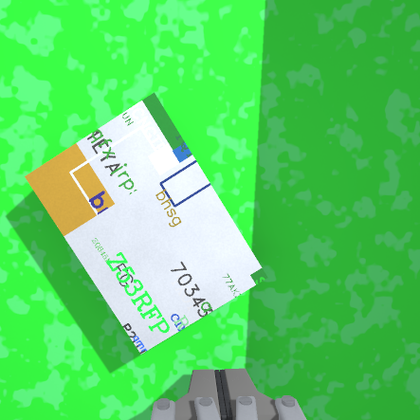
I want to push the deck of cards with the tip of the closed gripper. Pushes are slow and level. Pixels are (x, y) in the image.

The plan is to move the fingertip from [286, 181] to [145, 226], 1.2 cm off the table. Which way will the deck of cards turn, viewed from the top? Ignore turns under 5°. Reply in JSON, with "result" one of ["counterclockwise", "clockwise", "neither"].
{"result": "neither"}
